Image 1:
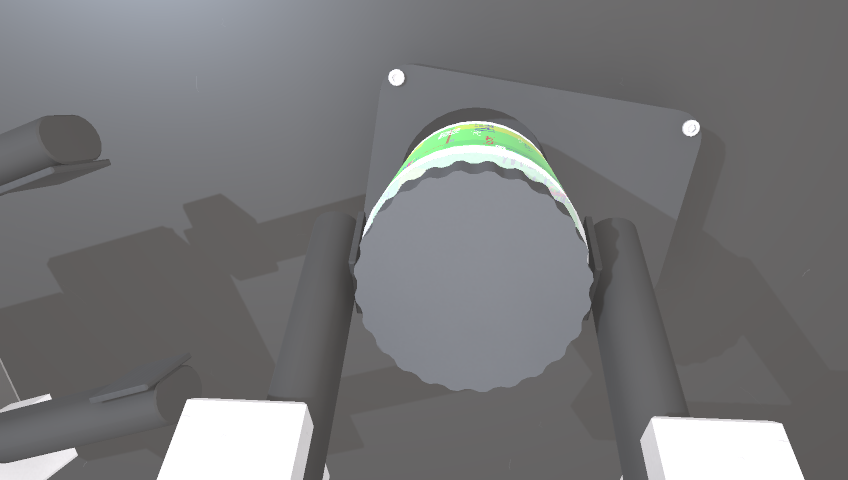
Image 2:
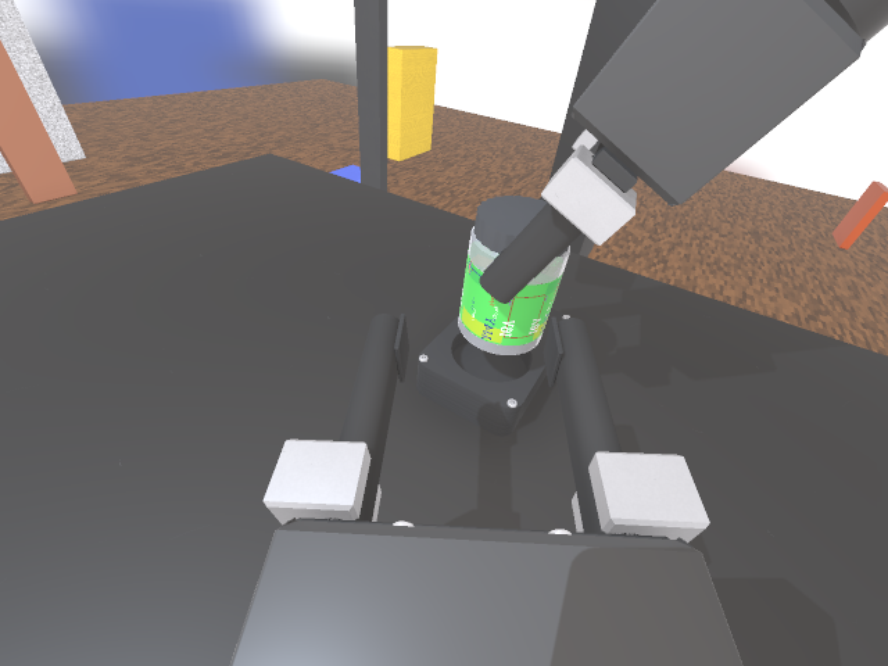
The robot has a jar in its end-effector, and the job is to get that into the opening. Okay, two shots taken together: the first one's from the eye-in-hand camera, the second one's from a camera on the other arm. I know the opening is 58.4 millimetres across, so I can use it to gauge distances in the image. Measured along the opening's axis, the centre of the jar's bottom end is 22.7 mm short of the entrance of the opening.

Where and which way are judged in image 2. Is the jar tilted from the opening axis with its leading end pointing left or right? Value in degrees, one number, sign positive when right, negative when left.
0
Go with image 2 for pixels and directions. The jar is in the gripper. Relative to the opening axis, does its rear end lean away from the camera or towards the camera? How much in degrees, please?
Towards, 2 degrees
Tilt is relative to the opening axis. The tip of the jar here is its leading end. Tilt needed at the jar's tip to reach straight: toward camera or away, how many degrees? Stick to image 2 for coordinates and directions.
Toward, 2°
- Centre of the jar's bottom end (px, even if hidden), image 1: (475, 200)
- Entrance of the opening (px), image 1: (474, 183)
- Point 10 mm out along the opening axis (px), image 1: (475, 189)
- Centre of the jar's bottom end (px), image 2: (499, 327)
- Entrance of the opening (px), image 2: (491, 351)
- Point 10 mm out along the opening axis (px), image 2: (494, 341)
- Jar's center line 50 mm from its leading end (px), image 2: (514, 264)
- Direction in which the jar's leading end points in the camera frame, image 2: [-0.09, 0.74, 0.66]
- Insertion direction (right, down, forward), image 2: [-0.10, 0.76, 0.64]
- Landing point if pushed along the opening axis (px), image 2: (493, 352)
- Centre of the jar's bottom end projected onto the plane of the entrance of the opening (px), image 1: (473, 186)
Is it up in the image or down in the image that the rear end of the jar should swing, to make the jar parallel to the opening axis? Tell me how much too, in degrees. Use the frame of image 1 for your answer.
0 degrees
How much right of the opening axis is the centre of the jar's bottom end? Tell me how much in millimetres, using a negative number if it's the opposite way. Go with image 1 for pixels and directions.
-0.3
